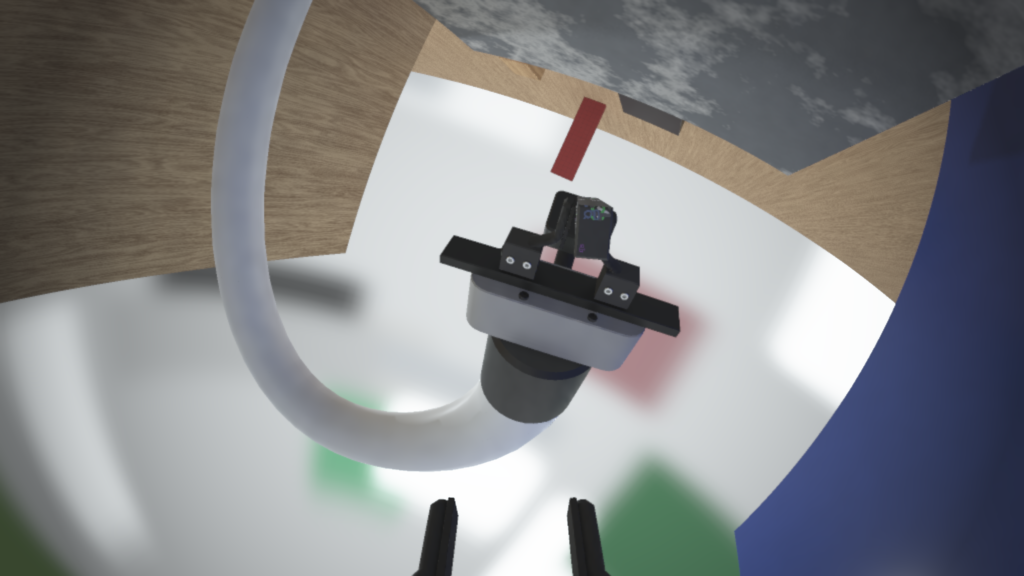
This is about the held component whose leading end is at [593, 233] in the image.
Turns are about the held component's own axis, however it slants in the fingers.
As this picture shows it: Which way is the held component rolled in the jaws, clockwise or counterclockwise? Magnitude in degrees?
counterclockwise, 12.9 degrees
